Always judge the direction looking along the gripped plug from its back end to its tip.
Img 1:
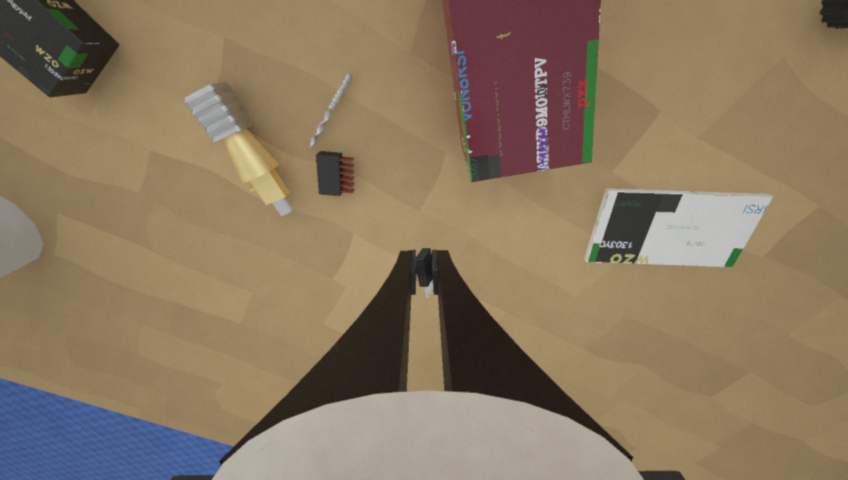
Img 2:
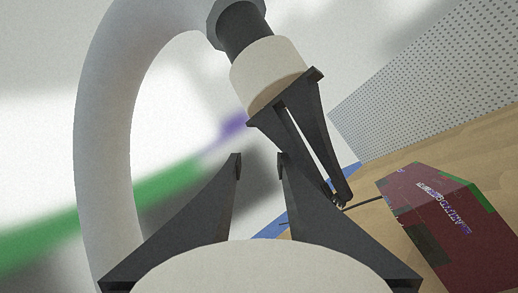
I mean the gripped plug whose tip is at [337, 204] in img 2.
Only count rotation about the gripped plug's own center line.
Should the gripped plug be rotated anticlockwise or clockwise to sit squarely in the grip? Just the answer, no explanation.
Anticlockwise

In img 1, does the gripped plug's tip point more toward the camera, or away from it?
Away
